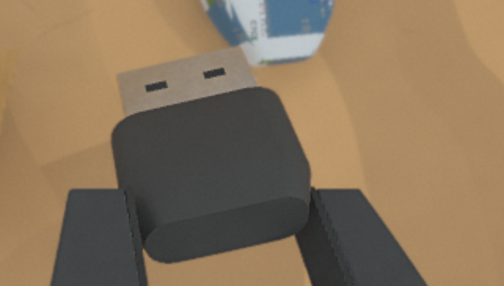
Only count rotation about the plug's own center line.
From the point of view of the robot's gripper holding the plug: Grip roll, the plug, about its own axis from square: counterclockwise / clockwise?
Counterclockwise
